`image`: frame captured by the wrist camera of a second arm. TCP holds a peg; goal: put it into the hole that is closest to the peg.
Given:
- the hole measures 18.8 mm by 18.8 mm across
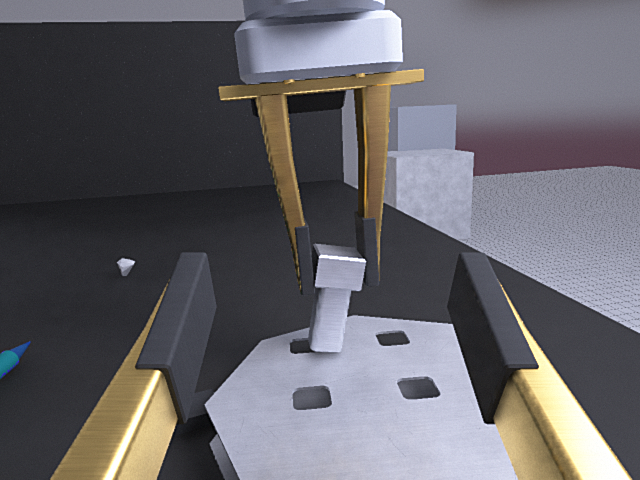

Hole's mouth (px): (305, 345)
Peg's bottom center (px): (324, 345)
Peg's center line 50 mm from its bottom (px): (336, 265)
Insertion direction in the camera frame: [0.05, 0.96, 0.26]
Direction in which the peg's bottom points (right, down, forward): [-0.14, 0.96, 0.23]
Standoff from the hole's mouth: 1.7 mm
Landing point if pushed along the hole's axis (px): (324, 348)
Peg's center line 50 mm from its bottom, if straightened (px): (320, 266)

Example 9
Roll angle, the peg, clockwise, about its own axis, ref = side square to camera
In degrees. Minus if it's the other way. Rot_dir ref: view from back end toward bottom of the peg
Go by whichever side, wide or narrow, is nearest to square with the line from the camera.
-12

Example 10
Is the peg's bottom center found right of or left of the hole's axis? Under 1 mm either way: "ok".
Right

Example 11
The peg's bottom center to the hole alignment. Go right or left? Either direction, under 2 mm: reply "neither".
Left

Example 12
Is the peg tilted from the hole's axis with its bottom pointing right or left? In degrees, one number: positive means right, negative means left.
-11

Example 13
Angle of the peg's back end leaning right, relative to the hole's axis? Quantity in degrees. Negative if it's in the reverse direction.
11

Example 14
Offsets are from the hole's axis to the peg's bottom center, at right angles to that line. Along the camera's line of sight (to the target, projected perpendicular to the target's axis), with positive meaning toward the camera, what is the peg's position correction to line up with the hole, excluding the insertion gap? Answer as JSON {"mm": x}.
{"mm": -5.4}

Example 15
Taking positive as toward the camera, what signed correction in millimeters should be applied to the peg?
-5.4 mm
